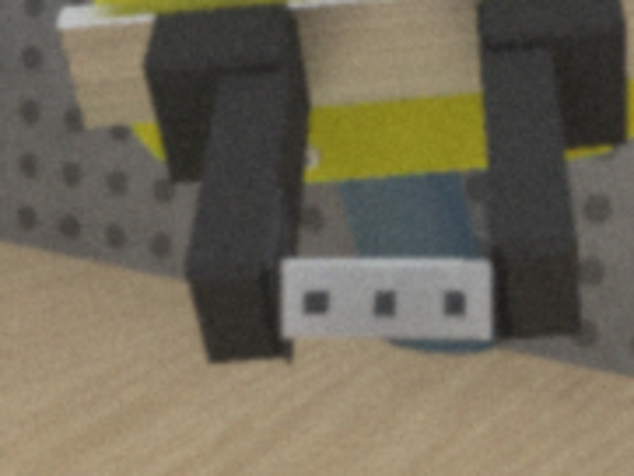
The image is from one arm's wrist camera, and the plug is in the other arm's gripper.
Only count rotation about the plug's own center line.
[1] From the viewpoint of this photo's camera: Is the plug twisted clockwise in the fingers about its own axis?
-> yes

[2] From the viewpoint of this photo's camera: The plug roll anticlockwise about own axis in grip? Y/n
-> no
